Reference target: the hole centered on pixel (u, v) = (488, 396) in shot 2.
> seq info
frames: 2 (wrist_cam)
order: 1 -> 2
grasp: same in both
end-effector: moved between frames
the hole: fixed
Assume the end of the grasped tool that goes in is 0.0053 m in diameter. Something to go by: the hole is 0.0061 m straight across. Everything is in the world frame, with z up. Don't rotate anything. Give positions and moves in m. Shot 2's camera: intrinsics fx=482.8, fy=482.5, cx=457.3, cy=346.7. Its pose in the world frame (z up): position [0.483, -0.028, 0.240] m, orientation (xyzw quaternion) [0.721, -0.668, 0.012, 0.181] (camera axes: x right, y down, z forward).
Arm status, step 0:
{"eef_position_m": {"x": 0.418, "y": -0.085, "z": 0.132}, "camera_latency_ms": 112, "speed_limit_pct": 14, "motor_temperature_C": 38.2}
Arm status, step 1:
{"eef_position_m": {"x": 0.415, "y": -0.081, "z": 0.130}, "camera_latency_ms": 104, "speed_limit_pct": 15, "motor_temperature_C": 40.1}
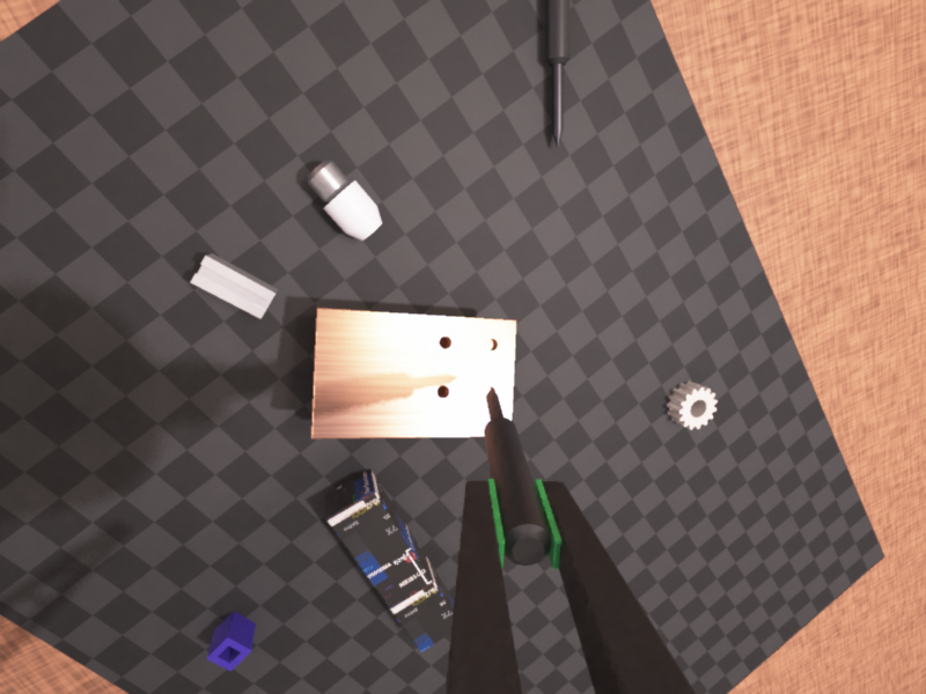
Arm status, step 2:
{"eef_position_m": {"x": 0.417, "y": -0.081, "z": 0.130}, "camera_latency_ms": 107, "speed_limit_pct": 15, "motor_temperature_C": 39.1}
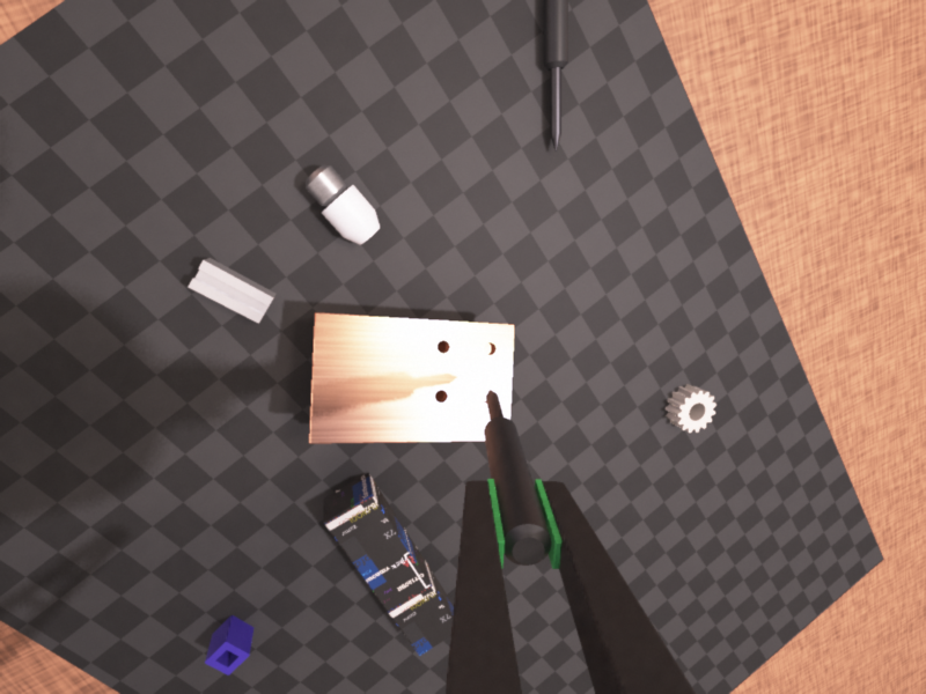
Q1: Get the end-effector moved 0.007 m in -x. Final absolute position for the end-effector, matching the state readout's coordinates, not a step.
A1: {"x": 0.410, "y": -0.081, "z": 0.130}
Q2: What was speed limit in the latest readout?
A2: 15%
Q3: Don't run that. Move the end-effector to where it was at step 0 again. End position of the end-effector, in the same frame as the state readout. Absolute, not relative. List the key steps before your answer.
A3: Now at {"x": 0.417, "y": -0.081, "z": 0.130}
Move by {"x": 0.001, "y": -0.004, "z": 0.002}
x: 0.417 + 0.001 = 0.418
y: -0.081 - 0.004 = -0.085
z: 0.130 + 0.002 = 0.132
Answer: {"x": 0.418, "y": -0.085, "z": 0.132}
